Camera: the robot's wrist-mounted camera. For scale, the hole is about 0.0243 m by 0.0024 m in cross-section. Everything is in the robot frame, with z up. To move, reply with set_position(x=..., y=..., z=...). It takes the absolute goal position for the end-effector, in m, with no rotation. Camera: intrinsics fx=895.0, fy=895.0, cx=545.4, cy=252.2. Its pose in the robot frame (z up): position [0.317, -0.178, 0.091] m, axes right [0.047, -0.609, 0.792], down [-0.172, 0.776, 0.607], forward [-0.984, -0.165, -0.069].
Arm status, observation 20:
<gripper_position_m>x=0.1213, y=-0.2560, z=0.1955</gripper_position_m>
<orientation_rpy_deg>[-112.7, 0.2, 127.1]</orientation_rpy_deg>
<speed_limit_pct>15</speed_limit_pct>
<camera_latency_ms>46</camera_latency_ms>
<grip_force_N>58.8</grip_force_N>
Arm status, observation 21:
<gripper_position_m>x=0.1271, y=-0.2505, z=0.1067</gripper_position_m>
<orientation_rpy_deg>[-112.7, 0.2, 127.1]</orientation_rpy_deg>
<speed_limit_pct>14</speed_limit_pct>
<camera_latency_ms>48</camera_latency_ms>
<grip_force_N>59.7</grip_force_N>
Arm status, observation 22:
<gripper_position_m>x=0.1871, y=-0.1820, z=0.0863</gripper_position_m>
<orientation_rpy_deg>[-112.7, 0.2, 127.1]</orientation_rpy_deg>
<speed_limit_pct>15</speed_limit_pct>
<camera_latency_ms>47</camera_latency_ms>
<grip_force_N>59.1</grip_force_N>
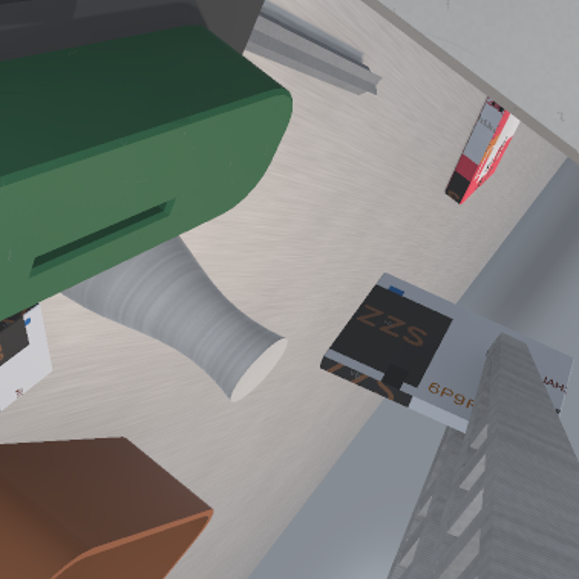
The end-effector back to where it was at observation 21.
set_position(x=0.1271, y=-0.2505, z=0.1067)
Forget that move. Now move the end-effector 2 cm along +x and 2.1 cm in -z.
set_position(x=0.2071, y=-0.1820, z=0.0653)
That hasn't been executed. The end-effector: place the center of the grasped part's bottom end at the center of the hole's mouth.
set_position(x=0.1867, y=-0.1697, z=0.0516)
